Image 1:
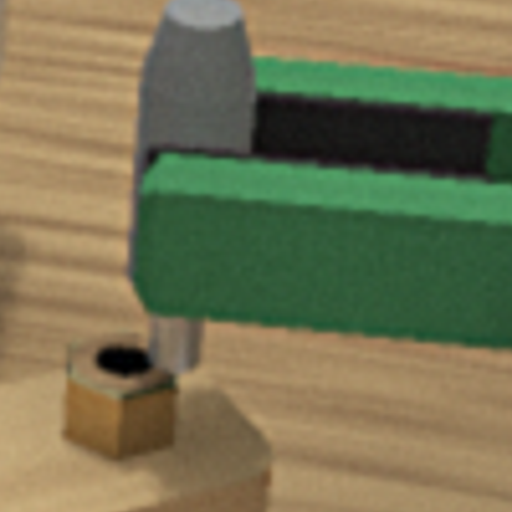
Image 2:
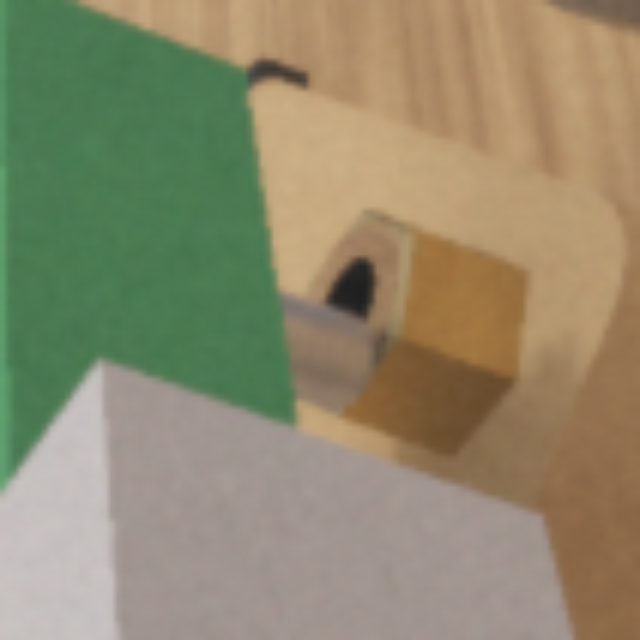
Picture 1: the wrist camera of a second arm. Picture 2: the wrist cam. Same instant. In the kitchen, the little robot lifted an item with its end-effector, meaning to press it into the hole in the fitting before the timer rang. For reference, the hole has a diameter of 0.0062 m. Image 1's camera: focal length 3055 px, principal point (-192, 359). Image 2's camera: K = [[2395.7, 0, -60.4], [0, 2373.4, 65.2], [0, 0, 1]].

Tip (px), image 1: (174, 364)
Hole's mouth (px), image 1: (123, 361)
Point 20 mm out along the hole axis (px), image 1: (135, 195)
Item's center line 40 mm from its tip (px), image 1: (203, 20)
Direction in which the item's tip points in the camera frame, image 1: [0.00, 0.83, 0.56]
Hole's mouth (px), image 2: (347, 307)
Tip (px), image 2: (357, 369)
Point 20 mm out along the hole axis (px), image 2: (35, 192)
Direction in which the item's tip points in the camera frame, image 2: [0.90, 0.35, 0.25]
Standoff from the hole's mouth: 0.2 mm
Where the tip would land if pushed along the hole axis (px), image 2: (359, 370)
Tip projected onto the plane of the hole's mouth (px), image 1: (174, 365)

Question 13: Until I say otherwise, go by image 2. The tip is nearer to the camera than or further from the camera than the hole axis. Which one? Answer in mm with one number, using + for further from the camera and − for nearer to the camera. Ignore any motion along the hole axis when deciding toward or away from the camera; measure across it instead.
-4.2

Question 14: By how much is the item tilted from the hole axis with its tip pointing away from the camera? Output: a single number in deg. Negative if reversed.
0
